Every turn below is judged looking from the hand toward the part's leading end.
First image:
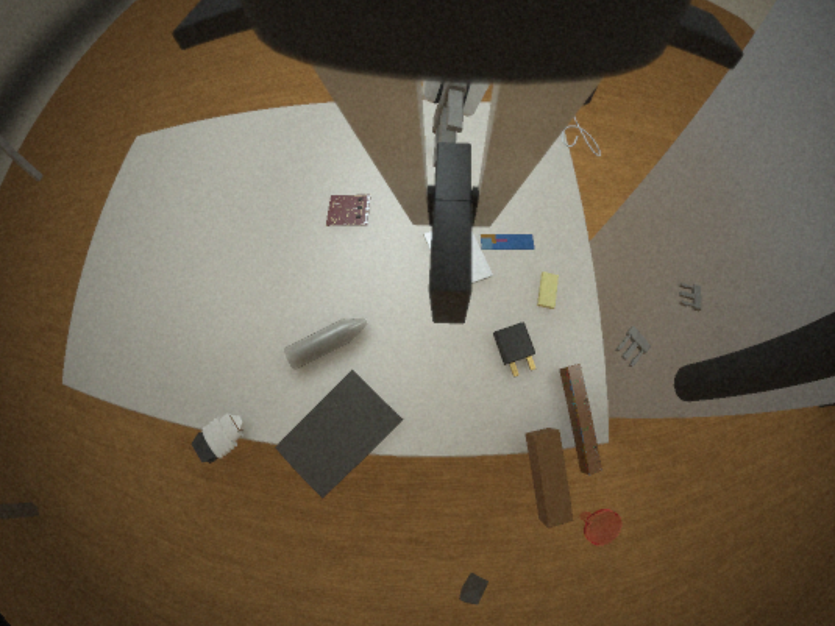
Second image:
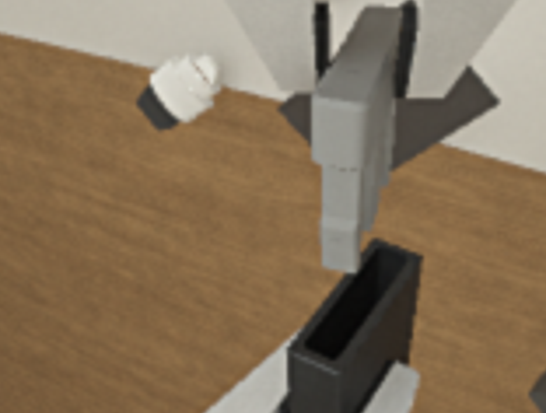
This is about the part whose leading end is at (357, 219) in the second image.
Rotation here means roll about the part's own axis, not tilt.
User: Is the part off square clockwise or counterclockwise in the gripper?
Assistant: clockwise
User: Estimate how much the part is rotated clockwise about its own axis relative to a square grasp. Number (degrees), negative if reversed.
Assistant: 13
